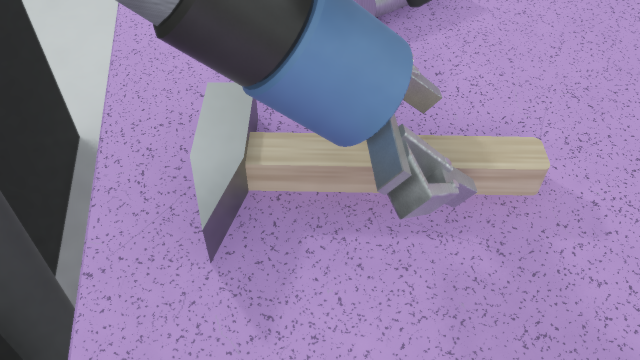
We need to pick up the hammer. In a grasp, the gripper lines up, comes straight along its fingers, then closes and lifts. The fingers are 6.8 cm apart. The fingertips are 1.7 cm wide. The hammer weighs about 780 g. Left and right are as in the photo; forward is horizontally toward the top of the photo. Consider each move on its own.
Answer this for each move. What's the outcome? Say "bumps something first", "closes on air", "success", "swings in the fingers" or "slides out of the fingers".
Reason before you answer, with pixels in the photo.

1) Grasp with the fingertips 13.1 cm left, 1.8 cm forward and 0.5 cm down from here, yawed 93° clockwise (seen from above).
Open fingertips: (171, 128) and (282, 126)
Their height above the table: 2.7 cm
Way in: clear.
The fingers overlap it by 1.7 cm from their tips.
Width at the pads: 3.2 cm
Once gripped, the pads press on it head-on.
Weight: about 780 g
Center of mass: (239, 152)
The pads can hold that.
Answer: success

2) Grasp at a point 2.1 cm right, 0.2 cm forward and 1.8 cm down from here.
Open fingertips: (460, 125) and (491, 205)
Their height above the table: 1.3 cm
Way in: clear.
The fingers overlap it by 2.5 cm from their tips.
Width at the pads: 3.0 cm
Once gripped, the pads press on it about 10° from head-on.
Weight: about 780 g
Center of mass: (239, 152)
That's more twist than the pads can resist.
Answer: swings in the fingers

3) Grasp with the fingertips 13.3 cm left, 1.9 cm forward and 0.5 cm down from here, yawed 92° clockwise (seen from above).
Open fingertips: (169, 128) and (279, 124)
Their height above the table: 2.6 cm
Way in: clear.
The fingers overlap it by 1.7 cm from their tips.
Width at the pads: 3.2 cm
Once gripped, the pads press on it about 5° from head-on.
Weight: about 780 g
Center of mass: (239, 152)
The pads can hold that.
Answer: success
